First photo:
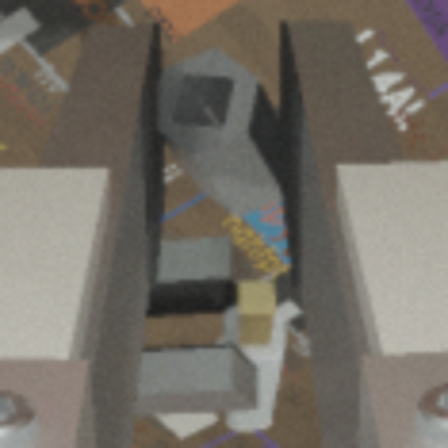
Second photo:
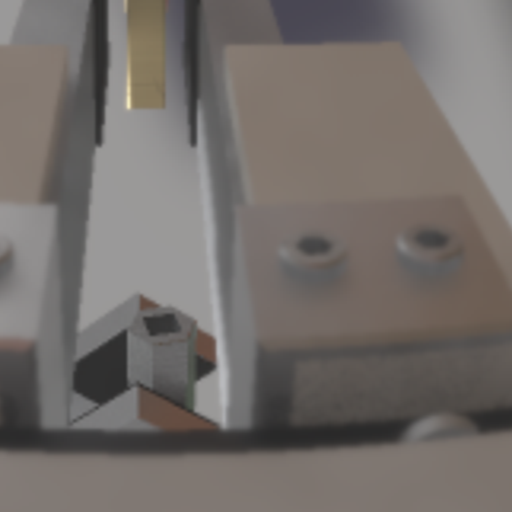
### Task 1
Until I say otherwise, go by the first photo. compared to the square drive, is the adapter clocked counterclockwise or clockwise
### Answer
clockwise
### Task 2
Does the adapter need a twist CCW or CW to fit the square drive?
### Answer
It needs a 13° twist CCW.
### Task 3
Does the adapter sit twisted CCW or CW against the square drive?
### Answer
It sits twisted 13° CW.
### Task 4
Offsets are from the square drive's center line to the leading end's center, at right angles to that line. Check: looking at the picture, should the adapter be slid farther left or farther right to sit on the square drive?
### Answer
Farther right
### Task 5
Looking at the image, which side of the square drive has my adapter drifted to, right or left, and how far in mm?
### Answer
Left, 2.6 mm
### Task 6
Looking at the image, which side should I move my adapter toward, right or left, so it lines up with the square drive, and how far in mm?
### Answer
Right, 2.6 mm
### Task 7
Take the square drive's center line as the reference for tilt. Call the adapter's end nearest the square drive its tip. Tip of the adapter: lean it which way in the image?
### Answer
Left
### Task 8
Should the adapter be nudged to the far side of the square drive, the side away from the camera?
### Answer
No
